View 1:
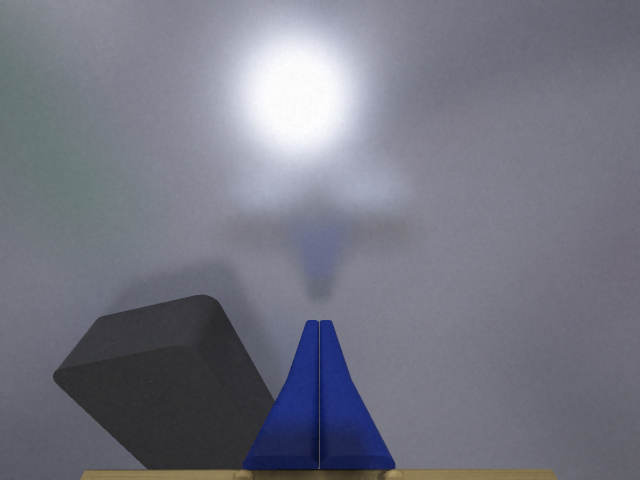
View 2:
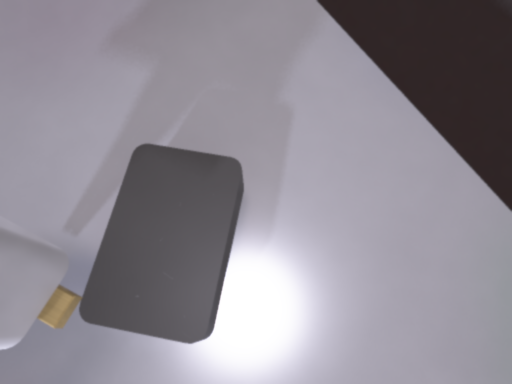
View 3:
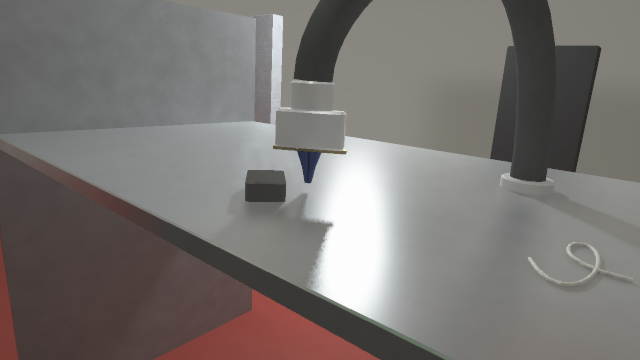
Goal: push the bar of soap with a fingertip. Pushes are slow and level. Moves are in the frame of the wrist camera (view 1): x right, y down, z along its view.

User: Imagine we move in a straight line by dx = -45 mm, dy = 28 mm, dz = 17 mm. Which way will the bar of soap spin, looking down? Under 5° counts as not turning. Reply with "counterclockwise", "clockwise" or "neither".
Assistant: neither
